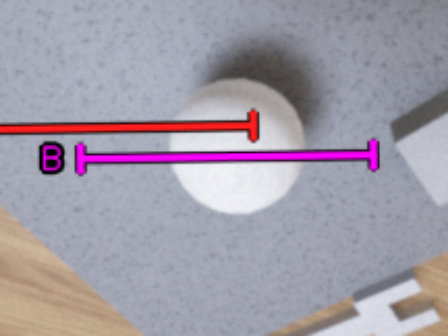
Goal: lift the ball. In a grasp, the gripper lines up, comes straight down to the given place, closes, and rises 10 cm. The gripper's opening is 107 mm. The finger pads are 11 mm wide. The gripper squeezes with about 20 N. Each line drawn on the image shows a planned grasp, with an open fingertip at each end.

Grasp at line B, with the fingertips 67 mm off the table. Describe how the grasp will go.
The fingers miss it, and close on air.
